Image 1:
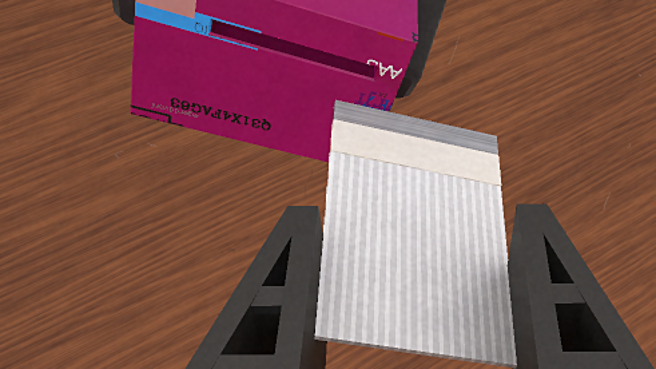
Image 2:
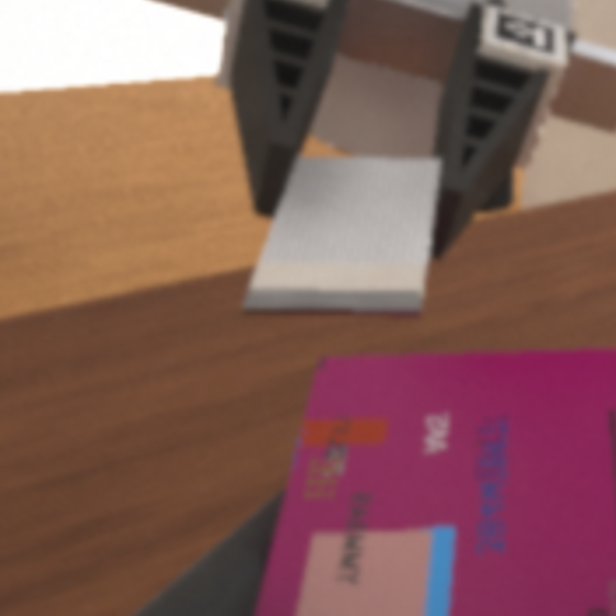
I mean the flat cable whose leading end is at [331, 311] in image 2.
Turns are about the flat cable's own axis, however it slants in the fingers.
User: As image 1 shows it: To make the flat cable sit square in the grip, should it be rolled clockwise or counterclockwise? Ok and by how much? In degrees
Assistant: Counterclockwise, 16°
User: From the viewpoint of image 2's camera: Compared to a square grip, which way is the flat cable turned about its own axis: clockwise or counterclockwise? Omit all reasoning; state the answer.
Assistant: Counterclockwise
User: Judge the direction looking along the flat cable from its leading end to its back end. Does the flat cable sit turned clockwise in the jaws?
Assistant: No
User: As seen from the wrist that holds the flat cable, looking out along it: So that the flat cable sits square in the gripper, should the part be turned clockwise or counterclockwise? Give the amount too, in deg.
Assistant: Counterclockwise, 16°
